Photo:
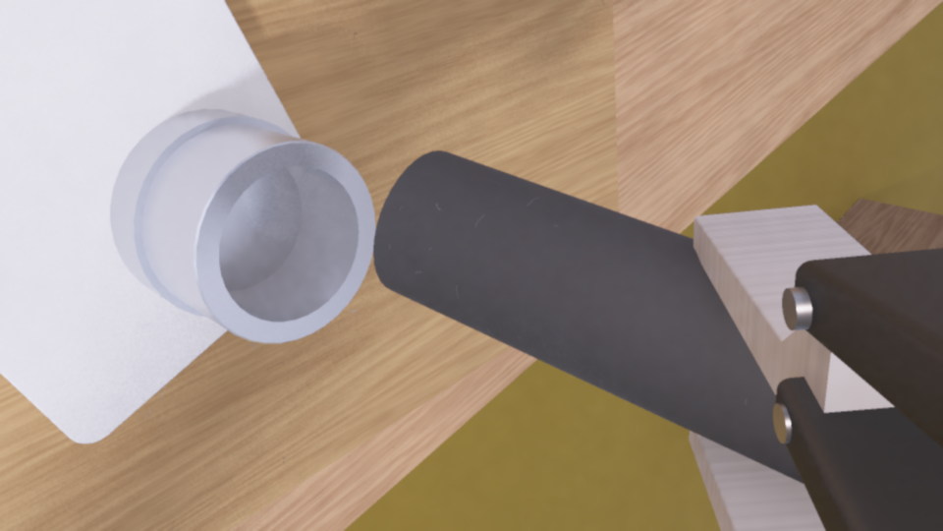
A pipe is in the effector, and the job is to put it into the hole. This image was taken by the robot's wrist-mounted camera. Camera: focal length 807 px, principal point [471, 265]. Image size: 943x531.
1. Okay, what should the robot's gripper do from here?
Swing the pipe's tail end 15.2° to the near side, pivoting on its tip. Move the pipe 15.5 mm toward the bottom of the picture and 6.7 mm to the near side. Then slide it straight in.

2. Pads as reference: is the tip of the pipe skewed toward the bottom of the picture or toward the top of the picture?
up

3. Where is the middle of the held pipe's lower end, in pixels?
[422, 222]

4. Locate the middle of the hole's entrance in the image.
[293, 245]

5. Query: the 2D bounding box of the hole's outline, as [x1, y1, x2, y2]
[219, 165, 358, 321]

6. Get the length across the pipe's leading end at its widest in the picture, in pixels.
149 px

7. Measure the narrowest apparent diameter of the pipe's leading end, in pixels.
78 px

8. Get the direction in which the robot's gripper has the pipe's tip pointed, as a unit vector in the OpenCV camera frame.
[-0.82, -0.35, 0.46]

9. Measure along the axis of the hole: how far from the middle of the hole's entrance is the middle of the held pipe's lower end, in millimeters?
31.1 mm

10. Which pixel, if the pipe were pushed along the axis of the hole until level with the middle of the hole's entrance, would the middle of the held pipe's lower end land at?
[338, 193]
